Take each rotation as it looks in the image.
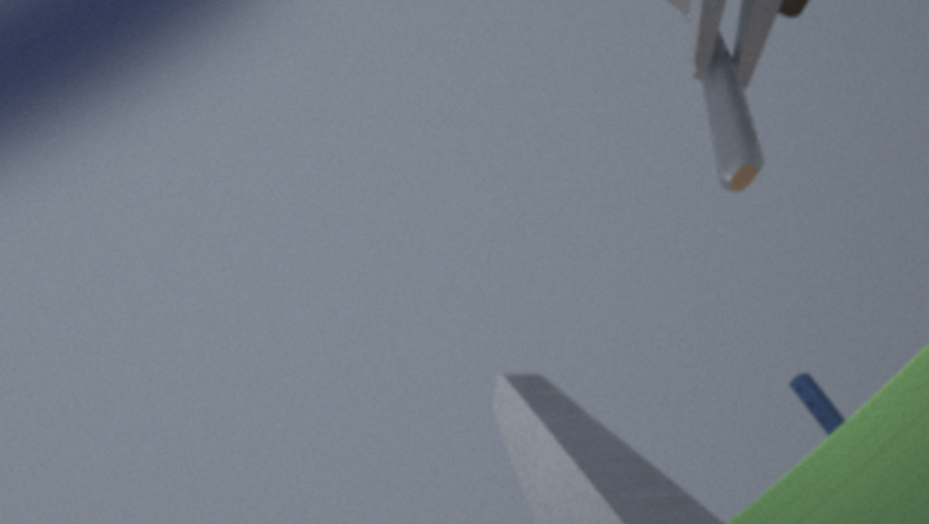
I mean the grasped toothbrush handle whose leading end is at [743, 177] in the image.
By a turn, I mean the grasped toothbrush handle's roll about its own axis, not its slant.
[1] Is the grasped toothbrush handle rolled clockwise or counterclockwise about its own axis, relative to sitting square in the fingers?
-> Clockwise
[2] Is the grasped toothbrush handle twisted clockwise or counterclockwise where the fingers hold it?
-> Clockwise
